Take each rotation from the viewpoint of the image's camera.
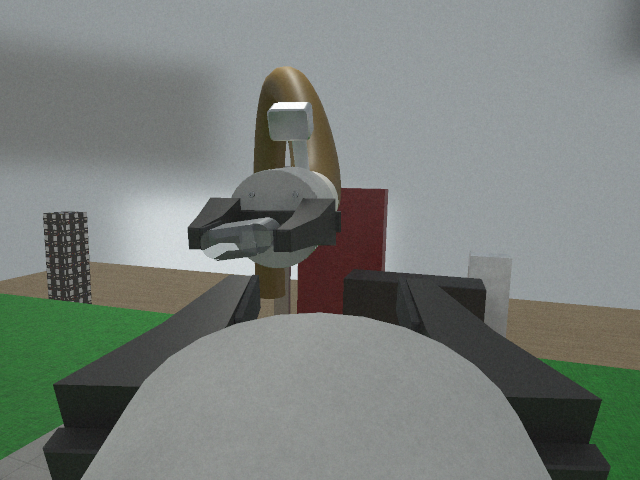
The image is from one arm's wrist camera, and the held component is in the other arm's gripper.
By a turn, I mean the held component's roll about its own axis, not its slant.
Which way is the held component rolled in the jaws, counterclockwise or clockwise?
counterclockwise
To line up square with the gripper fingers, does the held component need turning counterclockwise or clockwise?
clockwise
